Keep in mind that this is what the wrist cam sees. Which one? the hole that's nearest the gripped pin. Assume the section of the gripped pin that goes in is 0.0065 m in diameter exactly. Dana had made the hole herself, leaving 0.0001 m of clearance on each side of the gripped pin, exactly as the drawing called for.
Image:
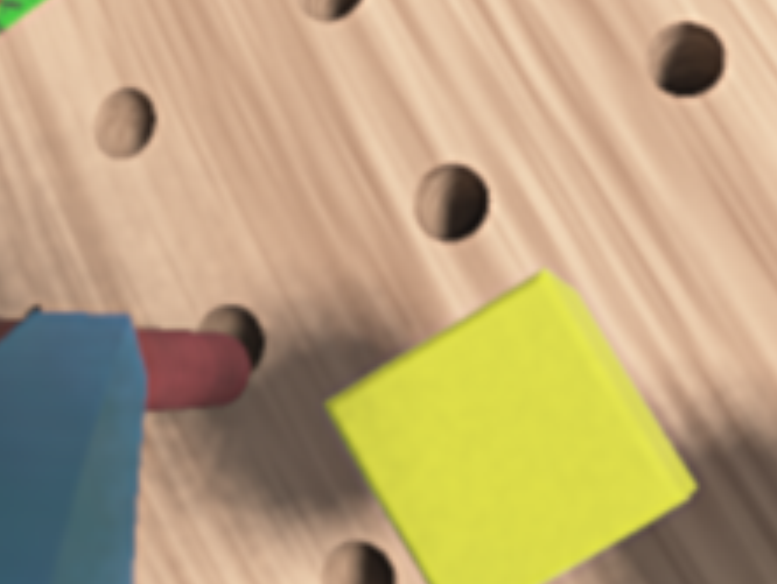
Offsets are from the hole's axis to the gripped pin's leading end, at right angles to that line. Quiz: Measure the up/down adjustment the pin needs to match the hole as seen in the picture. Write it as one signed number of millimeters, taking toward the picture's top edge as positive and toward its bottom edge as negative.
+2.3 mm
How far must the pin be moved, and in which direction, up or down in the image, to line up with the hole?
2.3 mm up
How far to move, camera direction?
0.7 mm toward the camera.
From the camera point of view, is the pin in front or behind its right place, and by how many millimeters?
Behind, 0.7 mm
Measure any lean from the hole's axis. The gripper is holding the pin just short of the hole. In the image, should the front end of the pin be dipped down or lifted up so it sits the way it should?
down
